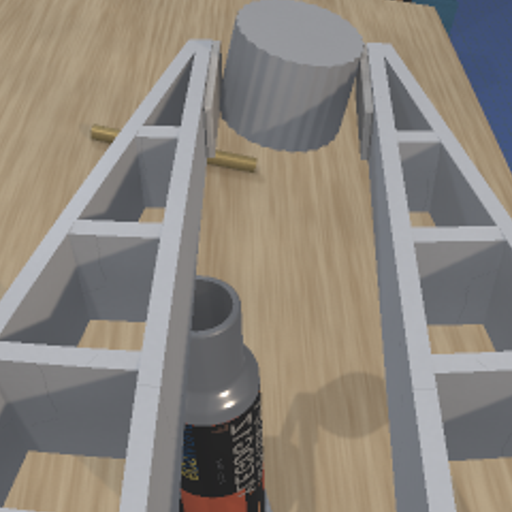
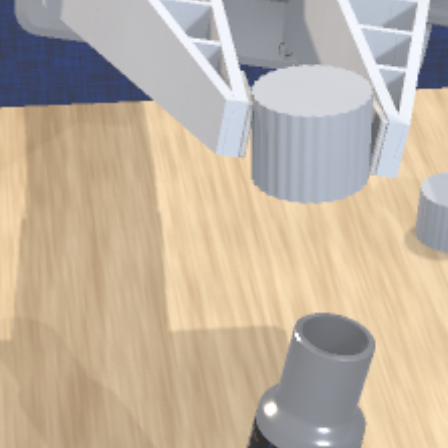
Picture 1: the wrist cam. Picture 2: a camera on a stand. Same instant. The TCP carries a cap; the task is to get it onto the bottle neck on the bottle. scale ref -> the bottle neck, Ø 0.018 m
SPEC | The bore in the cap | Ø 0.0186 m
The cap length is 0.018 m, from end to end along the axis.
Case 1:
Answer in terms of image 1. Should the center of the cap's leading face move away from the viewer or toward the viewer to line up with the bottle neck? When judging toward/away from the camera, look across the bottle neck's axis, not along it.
toward

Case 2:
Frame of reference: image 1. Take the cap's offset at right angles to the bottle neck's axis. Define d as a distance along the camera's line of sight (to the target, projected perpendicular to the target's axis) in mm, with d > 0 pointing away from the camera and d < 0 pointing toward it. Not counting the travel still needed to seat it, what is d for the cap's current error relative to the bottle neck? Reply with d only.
7.0

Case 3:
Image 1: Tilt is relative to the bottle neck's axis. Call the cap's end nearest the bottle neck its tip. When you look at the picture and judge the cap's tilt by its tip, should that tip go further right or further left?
The tip should go further right.

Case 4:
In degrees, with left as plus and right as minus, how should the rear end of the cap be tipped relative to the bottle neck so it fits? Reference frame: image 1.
+12°
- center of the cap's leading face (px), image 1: (278, 113)
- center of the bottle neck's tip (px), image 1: (196, 304)
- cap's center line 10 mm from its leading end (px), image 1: (290, 67)
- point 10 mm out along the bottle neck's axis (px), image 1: (193, 269)
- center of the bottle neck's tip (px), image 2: (335, 335)
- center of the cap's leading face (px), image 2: (309, 175)
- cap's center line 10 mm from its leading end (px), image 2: (311, 127)
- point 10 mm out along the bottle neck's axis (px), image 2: (346, 296)
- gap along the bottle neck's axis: 41.2 mm
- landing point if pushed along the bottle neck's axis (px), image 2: (265, 349)
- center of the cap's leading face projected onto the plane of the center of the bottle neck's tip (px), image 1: (278, 278)

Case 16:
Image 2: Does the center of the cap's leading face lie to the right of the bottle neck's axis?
no

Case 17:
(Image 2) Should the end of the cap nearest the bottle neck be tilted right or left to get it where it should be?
left

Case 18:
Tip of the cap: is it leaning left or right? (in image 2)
Right.
